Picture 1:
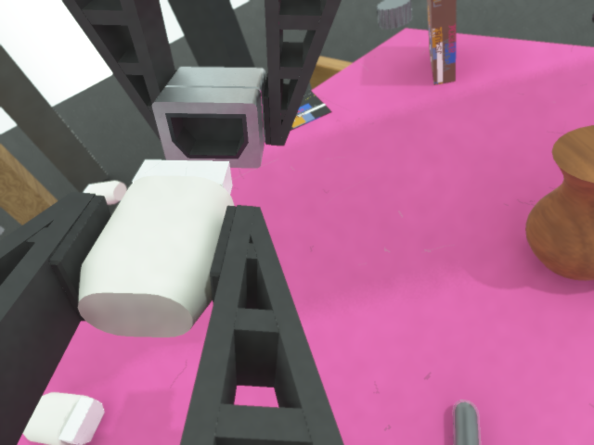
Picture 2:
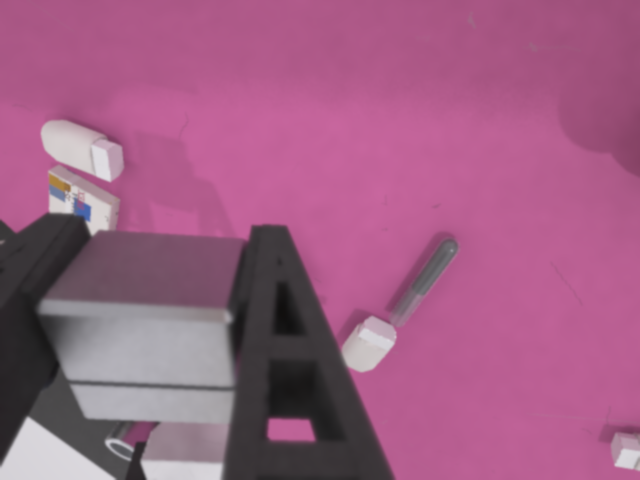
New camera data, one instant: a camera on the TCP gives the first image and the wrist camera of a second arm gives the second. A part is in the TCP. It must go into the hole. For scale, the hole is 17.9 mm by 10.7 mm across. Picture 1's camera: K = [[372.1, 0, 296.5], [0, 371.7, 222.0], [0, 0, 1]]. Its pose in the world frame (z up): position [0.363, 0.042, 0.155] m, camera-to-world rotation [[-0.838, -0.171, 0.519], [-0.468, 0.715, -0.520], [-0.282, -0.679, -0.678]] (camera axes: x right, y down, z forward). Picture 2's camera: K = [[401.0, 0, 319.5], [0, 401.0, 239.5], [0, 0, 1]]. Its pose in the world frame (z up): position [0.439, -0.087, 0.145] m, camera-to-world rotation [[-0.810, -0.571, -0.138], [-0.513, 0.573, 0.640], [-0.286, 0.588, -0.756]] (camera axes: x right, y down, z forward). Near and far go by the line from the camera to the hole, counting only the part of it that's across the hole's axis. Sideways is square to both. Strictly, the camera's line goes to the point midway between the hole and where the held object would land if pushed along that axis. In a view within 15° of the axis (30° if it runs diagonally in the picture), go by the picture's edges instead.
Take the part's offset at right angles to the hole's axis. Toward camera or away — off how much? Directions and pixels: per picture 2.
1 mm toward the camera.
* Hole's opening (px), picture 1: [209, 137]
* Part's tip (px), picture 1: [191, 180]
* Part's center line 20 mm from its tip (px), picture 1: [165, 246]
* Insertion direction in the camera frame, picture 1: [0.02, -0.66, 0.75]
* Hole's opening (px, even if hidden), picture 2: [177, 372]
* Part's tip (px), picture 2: [191, 437]
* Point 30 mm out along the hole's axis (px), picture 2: [194, 455]
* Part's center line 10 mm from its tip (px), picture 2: [196, 461]
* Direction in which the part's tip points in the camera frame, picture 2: [0.08, -0.81, -0.58]
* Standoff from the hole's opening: 21 mm
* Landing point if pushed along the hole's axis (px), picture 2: [179, 377]
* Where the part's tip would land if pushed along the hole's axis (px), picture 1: [210, 133]
